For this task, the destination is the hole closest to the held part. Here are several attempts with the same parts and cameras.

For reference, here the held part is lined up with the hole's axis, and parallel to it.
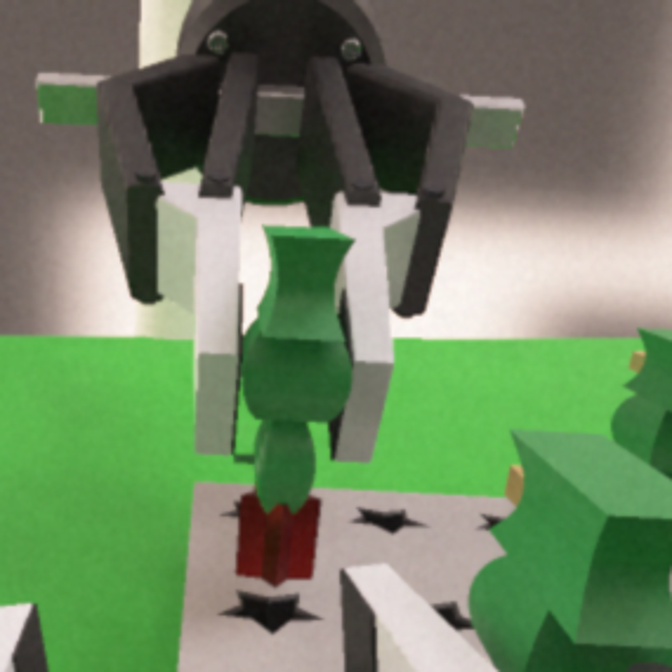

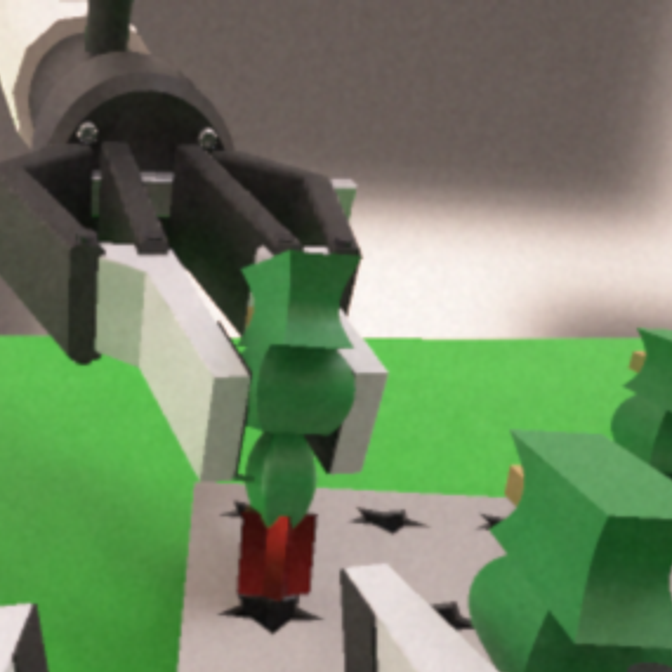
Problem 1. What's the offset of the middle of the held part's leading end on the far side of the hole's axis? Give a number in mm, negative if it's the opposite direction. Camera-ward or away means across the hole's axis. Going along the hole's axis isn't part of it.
2.2
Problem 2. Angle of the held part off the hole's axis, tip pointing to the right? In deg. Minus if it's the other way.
0
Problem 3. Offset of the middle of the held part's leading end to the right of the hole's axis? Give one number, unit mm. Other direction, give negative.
-0.2
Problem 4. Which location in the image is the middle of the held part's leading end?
(270, 591)
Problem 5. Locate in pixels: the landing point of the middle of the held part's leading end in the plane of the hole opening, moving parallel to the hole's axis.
(269, 605)

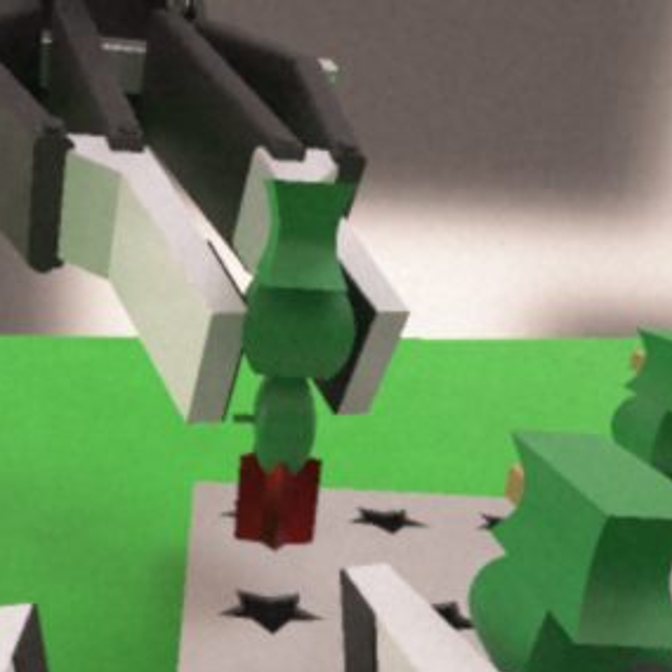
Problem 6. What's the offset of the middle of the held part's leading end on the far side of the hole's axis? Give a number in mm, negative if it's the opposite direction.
0.2
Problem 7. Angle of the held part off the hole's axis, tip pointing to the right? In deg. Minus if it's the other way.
0
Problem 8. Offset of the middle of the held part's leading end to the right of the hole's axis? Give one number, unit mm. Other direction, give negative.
-0.7
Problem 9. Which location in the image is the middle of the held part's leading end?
(272, 537)
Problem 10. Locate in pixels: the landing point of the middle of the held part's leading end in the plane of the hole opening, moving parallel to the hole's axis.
(266, 609)

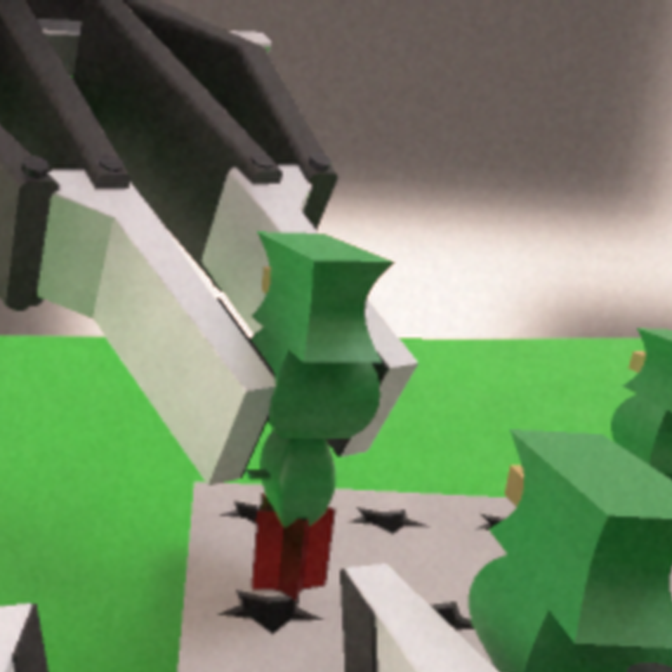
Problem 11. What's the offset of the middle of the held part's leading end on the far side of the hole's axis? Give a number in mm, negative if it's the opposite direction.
-0.5
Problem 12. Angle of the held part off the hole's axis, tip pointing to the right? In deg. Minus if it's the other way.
0
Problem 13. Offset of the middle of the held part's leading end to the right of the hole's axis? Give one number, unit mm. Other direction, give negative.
2.6
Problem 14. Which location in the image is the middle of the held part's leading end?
(285, 583)
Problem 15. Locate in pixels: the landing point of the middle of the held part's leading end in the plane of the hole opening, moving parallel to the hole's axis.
(282, 611)

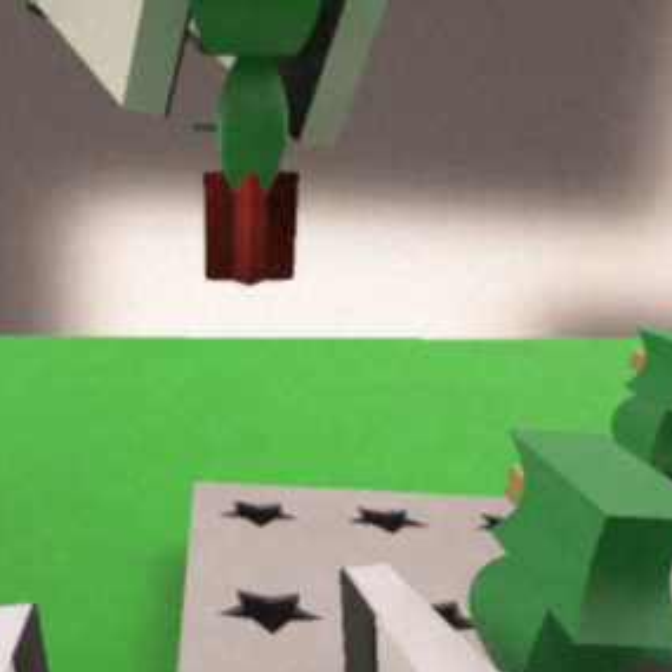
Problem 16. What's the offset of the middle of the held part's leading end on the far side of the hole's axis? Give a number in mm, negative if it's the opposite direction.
0.5
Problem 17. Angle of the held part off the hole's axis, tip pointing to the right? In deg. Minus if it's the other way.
3
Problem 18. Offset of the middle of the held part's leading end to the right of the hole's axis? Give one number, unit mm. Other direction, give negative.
-8.7
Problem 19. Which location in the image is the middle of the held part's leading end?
(249, 278)
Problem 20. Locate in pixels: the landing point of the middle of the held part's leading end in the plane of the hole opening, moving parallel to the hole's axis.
(227, 605)
